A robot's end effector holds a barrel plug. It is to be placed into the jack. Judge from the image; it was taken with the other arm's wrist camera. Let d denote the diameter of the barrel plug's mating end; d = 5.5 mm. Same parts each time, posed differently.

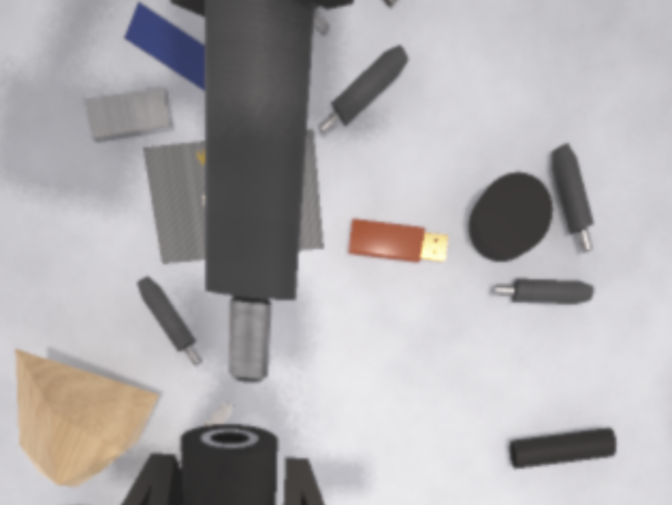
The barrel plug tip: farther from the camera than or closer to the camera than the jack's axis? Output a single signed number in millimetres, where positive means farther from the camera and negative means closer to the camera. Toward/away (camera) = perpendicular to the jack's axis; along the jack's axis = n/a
-2
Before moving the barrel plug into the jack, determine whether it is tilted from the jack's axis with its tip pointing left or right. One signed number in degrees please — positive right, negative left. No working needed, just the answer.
-2
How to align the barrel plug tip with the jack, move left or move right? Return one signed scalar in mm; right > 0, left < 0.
-3

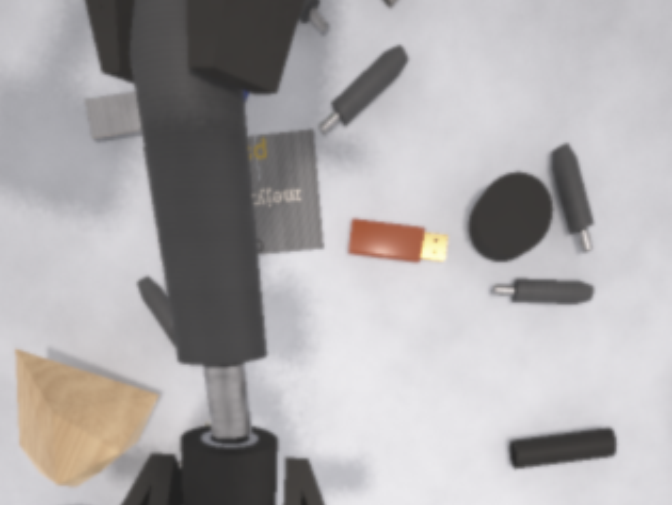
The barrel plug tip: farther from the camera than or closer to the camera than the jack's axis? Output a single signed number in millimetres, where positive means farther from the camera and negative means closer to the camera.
-4
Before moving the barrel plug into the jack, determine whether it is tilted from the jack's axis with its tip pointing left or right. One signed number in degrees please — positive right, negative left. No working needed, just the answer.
6
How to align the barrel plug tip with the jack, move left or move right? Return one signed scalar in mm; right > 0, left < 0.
0

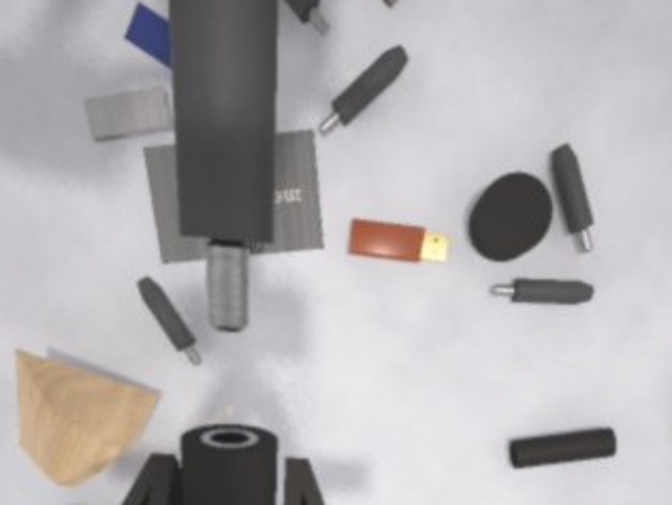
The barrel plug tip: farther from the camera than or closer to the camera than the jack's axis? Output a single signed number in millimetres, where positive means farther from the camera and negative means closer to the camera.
0
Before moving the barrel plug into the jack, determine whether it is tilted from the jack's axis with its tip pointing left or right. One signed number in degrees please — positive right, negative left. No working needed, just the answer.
0
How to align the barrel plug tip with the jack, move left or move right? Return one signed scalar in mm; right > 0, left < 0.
0

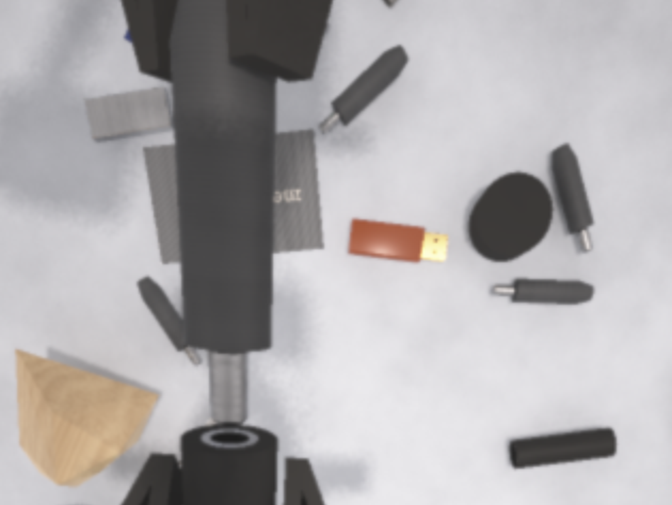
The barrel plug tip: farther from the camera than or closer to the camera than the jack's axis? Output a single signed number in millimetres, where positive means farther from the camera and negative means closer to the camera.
0
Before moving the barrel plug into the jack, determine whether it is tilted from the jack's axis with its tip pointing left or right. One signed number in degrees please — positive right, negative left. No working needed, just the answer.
0
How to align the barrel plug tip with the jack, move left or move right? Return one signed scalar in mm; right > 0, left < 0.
0

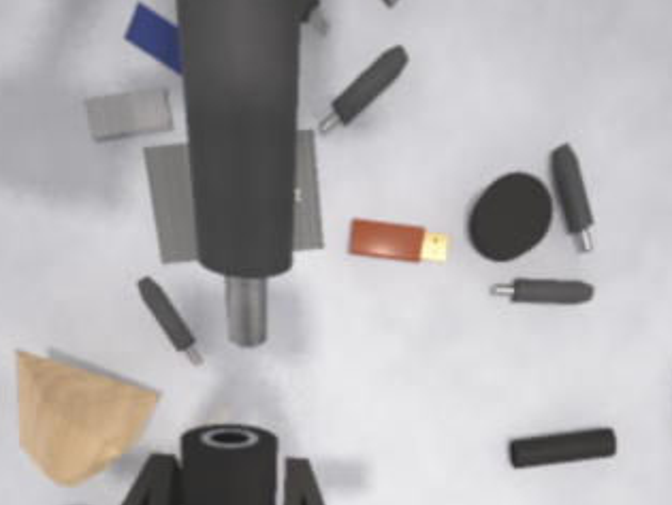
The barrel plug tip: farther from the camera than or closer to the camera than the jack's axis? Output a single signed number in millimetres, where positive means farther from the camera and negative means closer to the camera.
1
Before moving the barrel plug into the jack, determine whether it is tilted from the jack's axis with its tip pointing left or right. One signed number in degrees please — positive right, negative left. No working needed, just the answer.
2
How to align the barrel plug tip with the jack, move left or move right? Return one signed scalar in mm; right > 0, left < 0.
-3
